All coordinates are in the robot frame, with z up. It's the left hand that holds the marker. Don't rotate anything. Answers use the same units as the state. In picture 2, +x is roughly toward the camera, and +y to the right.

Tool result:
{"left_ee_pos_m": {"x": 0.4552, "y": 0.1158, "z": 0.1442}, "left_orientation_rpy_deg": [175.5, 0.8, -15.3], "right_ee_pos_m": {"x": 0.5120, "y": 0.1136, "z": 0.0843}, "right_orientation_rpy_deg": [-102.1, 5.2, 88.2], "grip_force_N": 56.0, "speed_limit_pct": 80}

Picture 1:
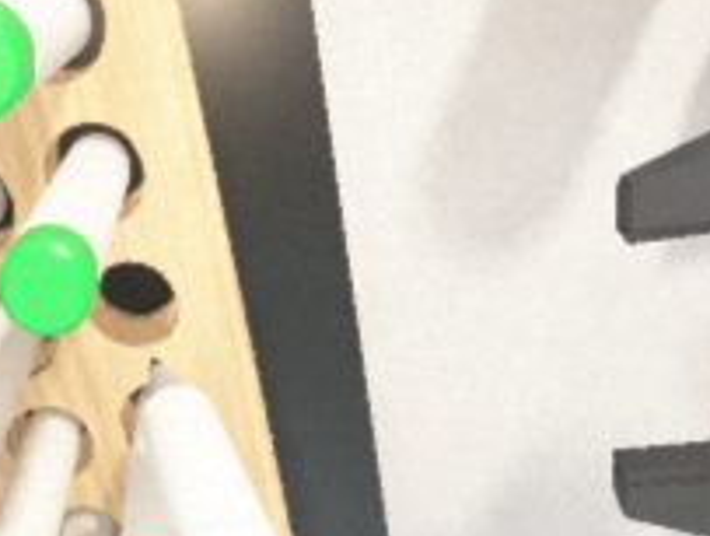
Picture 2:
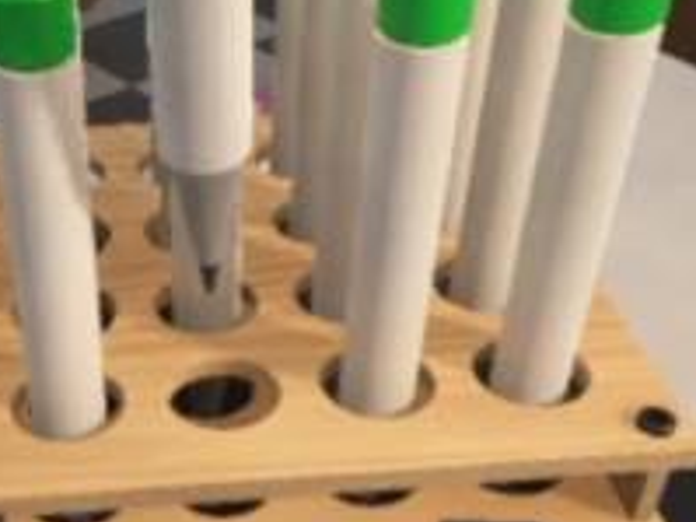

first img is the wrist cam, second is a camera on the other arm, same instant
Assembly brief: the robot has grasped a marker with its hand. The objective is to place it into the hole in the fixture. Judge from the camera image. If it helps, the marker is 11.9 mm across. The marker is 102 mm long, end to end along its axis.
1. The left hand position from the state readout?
{"x": 0.4552, "y": 0.1158, "z": 0.1442}
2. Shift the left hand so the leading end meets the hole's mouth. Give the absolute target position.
{"x": 0.4507, "y": 0.1185, "z": 0.1215}
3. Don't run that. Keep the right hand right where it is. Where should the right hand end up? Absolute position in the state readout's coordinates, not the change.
{"x": 0.5120, "y": 0.1136, "z": 0.0843}
